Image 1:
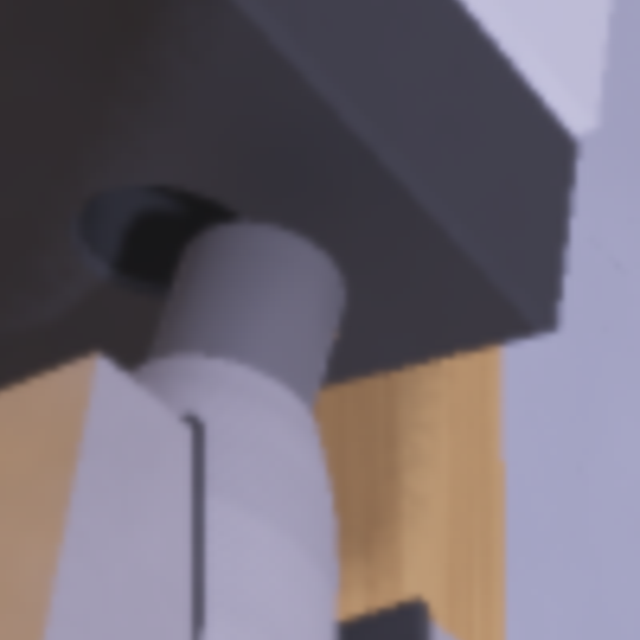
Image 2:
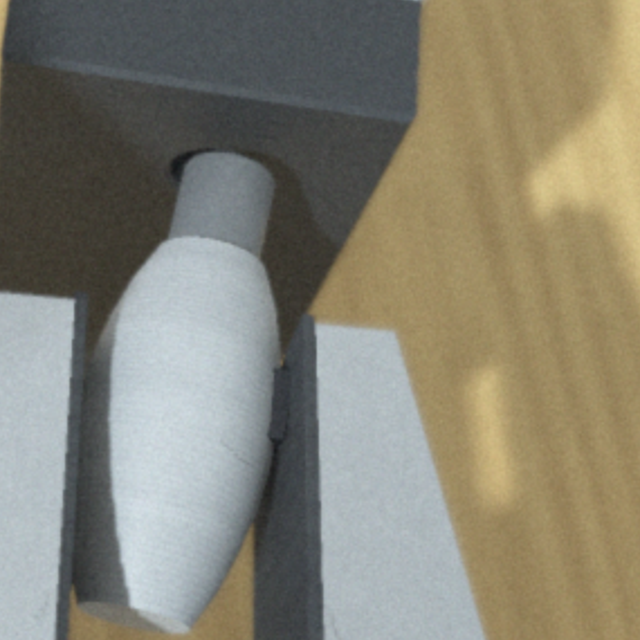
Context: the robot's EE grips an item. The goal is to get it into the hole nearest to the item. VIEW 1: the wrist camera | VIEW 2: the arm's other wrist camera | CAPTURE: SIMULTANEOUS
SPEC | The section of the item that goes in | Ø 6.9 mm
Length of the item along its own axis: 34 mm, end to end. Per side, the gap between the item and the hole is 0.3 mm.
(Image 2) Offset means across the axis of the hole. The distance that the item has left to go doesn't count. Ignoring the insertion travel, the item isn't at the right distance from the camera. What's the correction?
Move it farther from the camera.
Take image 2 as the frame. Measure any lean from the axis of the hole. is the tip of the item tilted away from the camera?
no
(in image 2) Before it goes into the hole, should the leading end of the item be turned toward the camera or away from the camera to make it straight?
away
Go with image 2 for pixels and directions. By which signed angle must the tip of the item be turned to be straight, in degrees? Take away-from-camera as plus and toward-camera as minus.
+2.8°
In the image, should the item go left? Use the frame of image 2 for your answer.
Yes
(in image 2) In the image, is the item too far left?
No
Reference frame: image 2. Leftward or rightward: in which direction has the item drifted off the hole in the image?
Rightward
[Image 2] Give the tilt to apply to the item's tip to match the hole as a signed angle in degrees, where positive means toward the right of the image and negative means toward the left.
-6.7°
